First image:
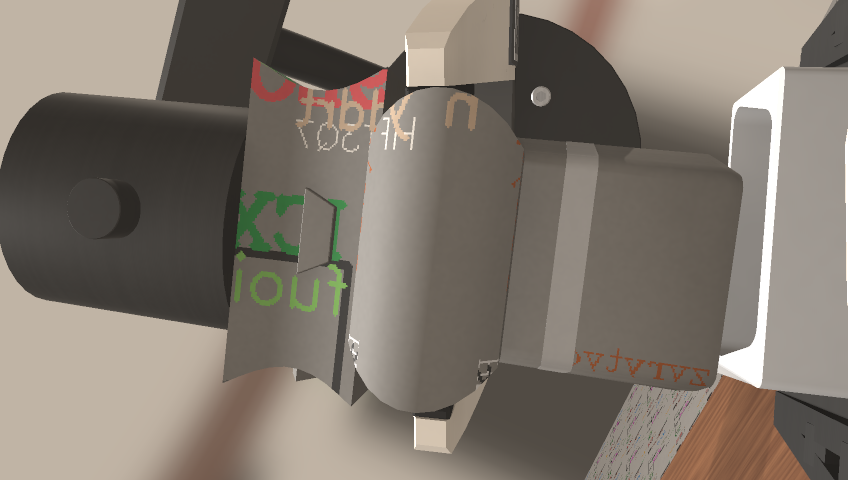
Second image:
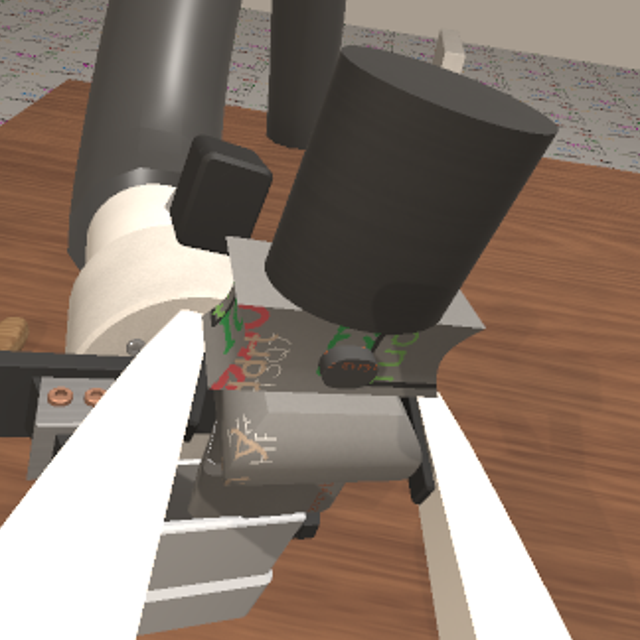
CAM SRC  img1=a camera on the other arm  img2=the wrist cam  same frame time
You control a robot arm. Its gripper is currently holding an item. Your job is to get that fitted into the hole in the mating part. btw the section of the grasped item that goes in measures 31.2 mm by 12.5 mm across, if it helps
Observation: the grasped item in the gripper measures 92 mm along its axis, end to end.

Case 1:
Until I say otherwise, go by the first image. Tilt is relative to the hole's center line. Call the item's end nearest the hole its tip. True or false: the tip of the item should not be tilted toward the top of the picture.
False
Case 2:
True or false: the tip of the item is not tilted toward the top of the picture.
True
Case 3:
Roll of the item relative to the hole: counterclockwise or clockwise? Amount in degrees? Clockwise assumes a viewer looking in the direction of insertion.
Clockwise, 3°
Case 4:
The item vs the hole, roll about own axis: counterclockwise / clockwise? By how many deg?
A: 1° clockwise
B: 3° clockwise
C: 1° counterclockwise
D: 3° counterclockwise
B
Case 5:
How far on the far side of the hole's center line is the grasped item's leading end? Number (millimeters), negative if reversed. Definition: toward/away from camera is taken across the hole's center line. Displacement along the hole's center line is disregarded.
+1.2
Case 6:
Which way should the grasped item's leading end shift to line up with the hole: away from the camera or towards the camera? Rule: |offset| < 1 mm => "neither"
Towards
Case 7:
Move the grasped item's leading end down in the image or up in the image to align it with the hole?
Up
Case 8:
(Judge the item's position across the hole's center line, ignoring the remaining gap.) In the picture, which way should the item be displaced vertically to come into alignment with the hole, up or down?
Up
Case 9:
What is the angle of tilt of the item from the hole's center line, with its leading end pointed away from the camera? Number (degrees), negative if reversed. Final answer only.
0
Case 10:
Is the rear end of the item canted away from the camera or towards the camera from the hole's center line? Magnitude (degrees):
0°
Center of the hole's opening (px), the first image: x=743, y=229
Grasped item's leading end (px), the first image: x=713, y=278
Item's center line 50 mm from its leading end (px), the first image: x=327, y=230
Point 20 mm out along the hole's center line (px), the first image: x=570, y=217
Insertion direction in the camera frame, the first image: [0.98, 0.08, -0.19]
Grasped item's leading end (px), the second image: x=257, y=488
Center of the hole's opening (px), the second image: x=226, y=490
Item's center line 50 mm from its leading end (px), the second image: x=338, y=323
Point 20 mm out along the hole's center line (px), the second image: x=255, y=434
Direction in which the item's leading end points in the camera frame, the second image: [-0.33, 0.79, 0.51]
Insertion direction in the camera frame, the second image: [-0.37, 0.78, 0.50]
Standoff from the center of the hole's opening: 2.4 mm
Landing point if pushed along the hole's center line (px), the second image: x=254, y=494
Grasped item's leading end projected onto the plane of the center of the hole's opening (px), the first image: x=735, y=280
